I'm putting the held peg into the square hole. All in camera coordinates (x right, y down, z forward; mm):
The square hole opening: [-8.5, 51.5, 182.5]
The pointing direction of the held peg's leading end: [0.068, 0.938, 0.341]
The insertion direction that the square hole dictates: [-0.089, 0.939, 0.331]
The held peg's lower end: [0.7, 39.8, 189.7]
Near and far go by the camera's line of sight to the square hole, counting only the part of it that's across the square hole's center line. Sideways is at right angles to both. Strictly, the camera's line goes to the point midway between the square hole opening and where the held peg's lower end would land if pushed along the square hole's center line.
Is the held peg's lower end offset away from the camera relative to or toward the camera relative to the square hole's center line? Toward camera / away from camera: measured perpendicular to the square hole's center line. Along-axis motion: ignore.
Away
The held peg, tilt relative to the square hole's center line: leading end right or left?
Right
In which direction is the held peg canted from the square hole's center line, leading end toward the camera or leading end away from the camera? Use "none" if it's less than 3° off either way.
none
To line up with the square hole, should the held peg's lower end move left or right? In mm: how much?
Left, 8 mm
